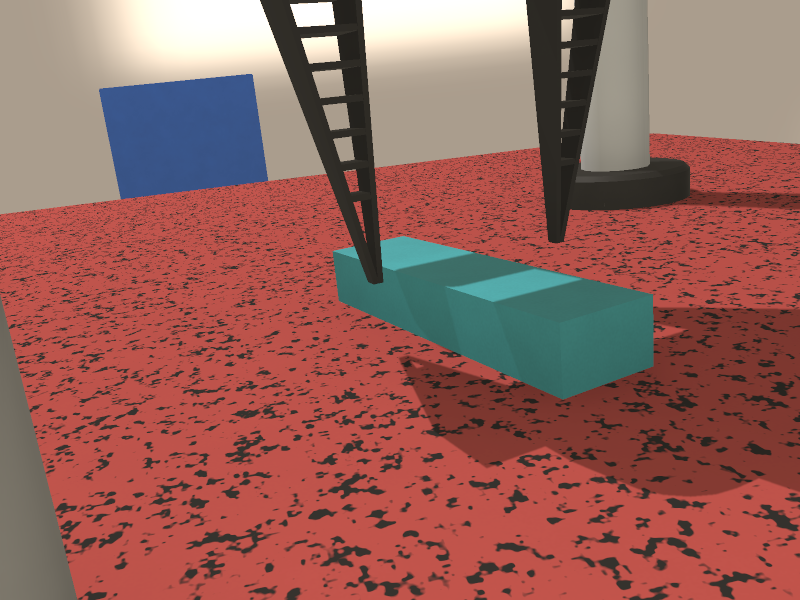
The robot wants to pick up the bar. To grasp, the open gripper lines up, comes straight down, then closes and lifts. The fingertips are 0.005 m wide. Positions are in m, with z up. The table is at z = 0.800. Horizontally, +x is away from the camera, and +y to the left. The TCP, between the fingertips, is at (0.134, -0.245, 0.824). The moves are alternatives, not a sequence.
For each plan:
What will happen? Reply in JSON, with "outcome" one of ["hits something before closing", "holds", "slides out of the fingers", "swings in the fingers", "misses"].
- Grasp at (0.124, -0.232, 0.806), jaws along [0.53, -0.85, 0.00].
{"outcome": "holds"}
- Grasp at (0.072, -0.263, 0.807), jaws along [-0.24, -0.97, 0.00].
{"outcome": "slides out of the fingers"}
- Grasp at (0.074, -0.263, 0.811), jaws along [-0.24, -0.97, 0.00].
{"outcome": "slides out of the fingers"}
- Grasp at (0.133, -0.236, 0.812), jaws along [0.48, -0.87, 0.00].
{"outcome": "holds"}
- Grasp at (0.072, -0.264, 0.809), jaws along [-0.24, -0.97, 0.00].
{"outcome": "slides out of the fingers"}
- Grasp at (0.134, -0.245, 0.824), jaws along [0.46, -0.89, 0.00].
{"outcome": "misses"}
